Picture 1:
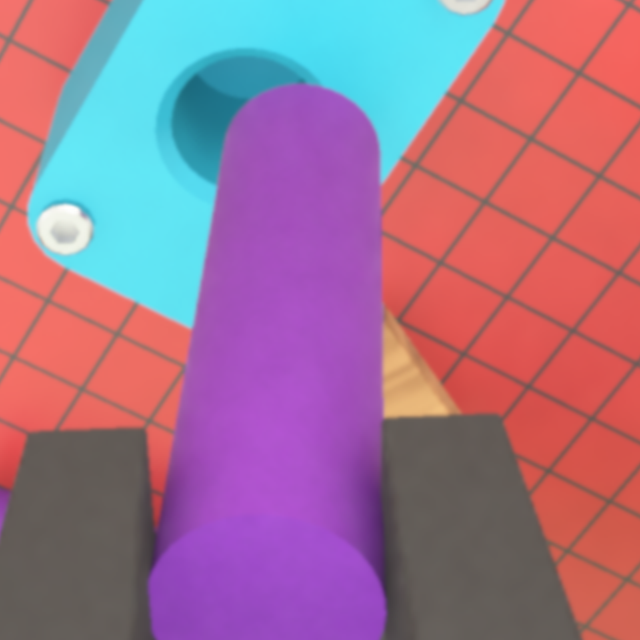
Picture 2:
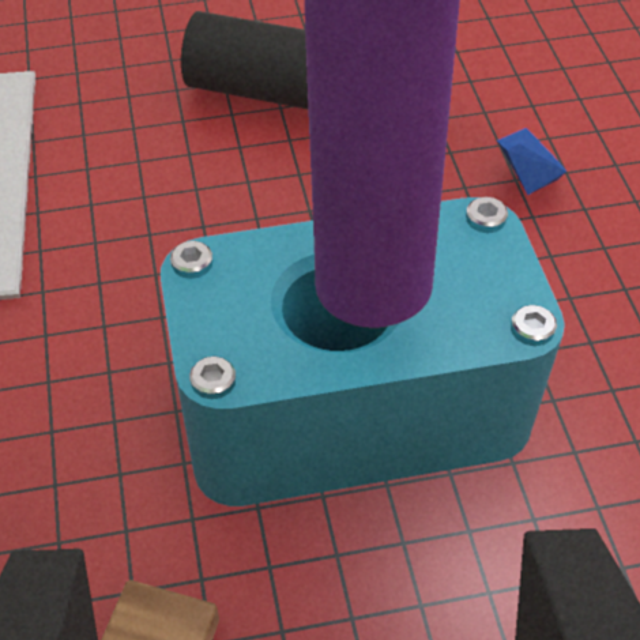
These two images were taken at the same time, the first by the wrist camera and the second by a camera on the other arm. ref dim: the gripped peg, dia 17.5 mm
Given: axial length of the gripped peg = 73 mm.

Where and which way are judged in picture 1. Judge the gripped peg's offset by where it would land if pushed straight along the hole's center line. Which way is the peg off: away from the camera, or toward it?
toward
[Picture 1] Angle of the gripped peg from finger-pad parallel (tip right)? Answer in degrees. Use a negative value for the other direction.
5
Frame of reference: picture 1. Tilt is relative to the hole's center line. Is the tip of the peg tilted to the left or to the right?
The tip is tilted to the right.
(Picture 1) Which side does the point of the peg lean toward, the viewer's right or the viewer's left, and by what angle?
The viewer's right, 3°
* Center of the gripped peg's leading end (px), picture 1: x=302, y=155
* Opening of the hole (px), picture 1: x=246, y=131
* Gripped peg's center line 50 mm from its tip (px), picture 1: x=280, y=422
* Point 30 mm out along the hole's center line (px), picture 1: x=239, y=263
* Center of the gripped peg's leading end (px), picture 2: x=374, y=282
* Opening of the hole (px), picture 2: x=337, y=300
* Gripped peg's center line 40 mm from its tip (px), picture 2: x=380, y=49
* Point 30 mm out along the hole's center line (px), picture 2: x=342, y=155
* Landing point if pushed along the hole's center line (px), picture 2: x=371, y=319
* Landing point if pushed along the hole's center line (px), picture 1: x=301, y=121
